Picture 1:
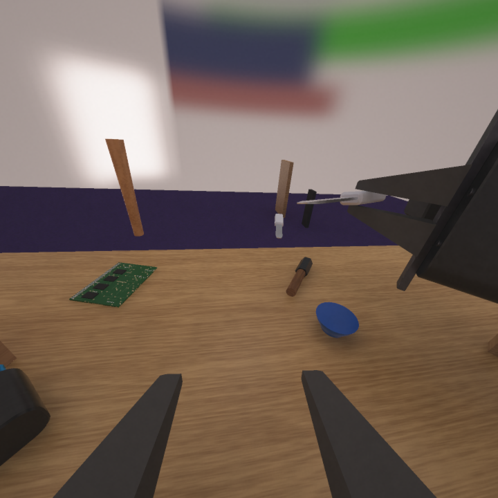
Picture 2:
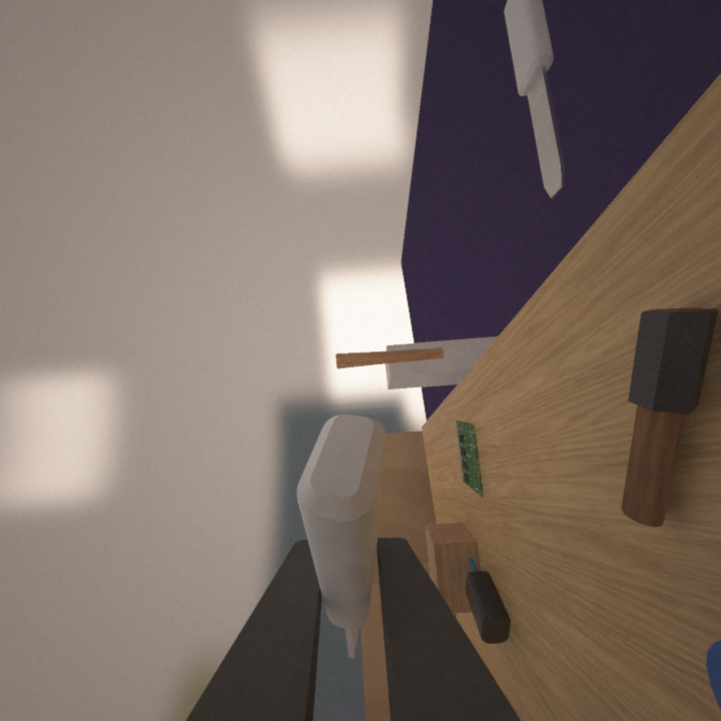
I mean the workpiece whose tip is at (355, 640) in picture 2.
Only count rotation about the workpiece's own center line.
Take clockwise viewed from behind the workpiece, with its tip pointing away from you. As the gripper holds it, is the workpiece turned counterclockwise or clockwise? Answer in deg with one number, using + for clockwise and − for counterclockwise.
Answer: 14.3
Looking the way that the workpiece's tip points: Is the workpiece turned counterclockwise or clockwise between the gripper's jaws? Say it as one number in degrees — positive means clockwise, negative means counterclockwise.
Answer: 14.3
